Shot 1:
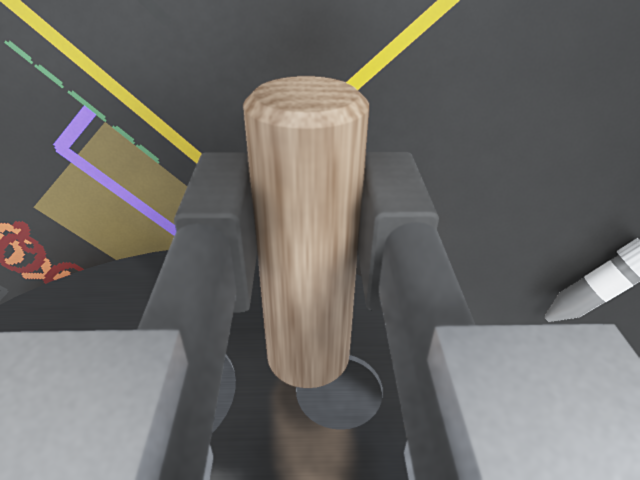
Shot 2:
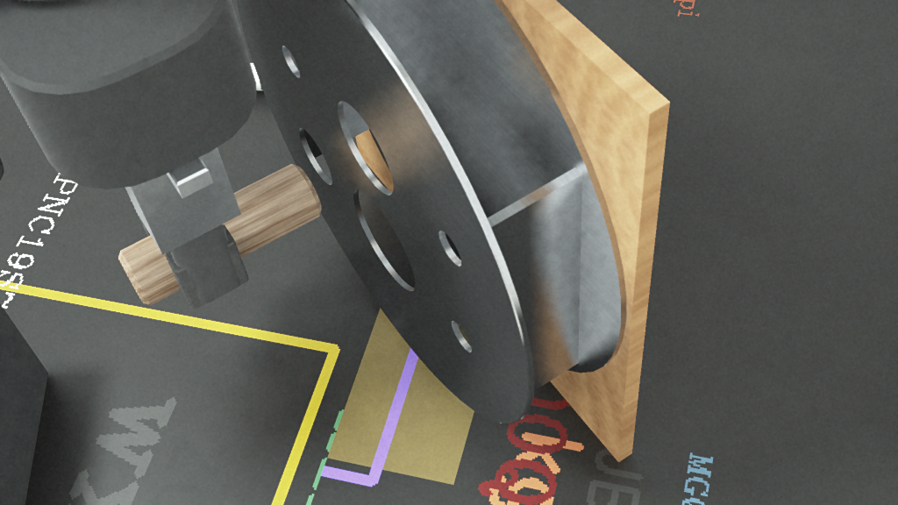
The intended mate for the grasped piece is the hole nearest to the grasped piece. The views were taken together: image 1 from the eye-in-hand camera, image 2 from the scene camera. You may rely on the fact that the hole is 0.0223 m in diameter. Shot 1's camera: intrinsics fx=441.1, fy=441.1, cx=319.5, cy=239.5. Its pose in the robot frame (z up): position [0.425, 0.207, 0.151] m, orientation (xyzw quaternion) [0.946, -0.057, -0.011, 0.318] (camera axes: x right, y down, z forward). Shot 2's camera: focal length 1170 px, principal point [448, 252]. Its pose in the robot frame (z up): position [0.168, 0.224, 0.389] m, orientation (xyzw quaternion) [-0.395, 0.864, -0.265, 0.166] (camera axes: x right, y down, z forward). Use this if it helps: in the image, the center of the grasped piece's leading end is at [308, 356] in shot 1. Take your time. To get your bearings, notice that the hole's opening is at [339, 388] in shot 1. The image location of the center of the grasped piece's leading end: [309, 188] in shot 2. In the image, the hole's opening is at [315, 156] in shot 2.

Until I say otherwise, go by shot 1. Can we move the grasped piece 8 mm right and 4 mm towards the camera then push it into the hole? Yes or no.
Yes. It's already straight, so go ahead.

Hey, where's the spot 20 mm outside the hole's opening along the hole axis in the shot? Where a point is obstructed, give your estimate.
[340, 337]

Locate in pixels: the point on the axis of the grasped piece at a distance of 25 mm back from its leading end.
[307, 284]

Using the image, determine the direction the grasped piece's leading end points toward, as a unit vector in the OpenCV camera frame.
[-0.01, 0.80, 0.60]

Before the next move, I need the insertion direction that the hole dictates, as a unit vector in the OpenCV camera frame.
[0.01, 0.80, 0.60]

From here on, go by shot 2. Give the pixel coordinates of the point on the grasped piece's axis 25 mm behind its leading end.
[245, 221]

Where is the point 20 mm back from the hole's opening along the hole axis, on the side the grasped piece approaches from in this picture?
[265, 183]

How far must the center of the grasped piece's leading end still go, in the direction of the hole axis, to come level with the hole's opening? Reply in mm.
8 mm

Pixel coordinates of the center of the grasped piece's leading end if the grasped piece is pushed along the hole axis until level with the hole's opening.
[328, 177]

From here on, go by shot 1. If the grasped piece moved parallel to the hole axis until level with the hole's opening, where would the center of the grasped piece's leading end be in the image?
[309, 375]
